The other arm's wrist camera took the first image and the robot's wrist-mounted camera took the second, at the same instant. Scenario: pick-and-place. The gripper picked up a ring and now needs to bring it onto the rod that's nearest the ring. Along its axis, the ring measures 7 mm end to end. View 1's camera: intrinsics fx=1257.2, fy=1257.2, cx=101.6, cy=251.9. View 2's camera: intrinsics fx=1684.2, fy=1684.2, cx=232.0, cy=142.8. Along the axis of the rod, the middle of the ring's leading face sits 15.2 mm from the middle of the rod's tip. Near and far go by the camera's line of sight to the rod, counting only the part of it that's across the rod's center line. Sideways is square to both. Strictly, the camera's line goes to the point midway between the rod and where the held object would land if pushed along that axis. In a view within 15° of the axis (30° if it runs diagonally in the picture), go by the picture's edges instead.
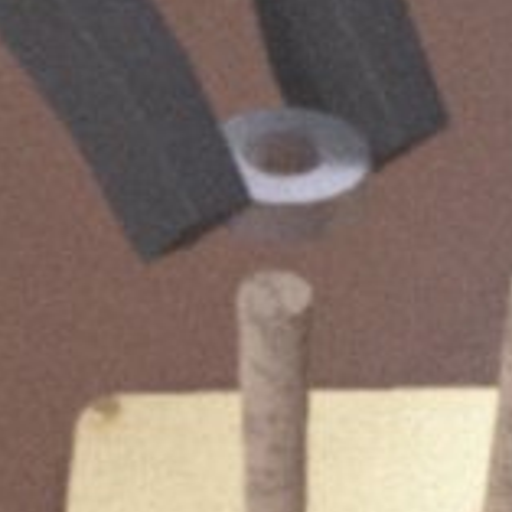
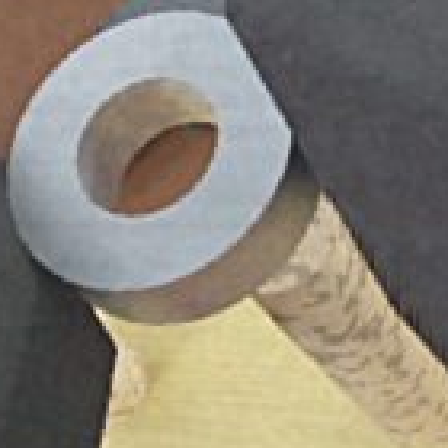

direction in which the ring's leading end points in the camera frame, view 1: [0.07, 0.78, 0.62]
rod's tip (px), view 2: [274, 233]
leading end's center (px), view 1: [283, 195]
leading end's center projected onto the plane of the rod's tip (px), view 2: [253, 261]
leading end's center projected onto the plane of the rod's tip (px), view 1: [283, 282]
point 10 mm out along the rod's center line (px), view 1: [274, 237]
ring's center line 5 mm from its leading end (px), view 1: [284, 165]
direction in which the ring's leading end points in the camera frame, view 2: [0.37, 0.45, 0.82]
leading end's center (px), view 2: [184, 187]
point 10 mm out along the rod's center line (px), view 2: [232, 184]

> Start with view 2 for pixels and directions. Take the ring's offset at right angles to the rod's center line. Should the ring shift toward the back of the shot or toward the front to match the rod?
Toward the back
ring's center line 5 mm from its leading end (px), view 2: [157, 158]
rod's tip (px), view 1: [274, 294]

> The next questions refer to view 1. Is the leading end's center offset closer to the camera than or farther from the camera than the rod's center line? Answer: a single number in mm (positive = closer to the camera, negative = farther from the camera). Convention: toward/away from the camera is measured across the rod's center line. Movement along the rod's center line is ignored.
-3

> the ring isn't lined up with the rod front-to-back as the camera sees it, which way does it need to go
forward, toward the camera

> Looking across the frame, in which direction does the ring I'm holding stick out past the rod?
To the right.

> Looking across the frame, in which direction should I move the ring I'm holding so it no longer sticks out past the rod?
To the left.
